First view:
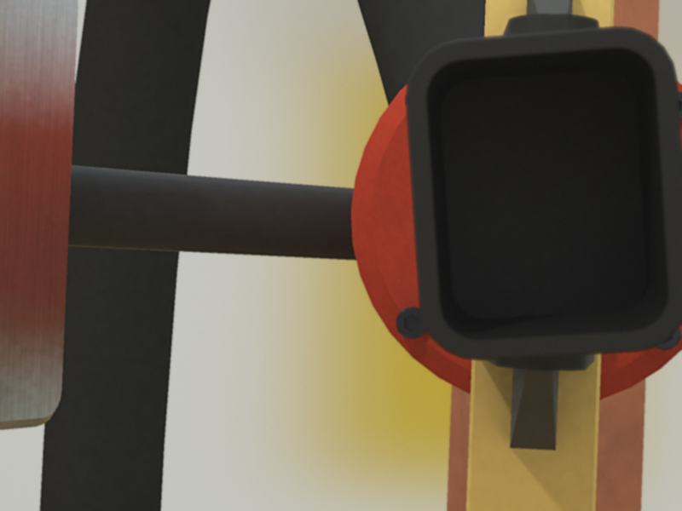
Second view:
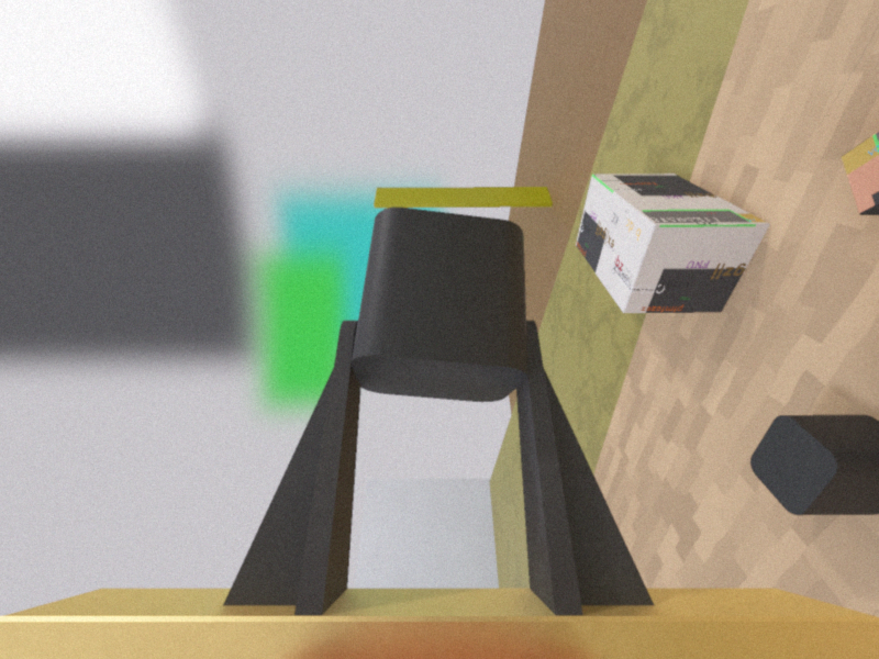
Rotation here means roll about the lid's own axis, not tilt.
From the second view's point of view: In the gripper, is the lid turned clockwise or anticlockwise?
clockwise
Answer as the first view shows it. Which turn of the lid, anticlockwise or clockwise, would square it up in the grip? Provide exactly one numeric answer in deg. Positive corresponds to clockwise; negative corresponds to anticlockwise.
6
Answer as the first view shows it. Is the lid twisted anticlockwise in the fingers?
yes
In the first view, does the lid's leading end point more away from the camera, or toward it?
toward
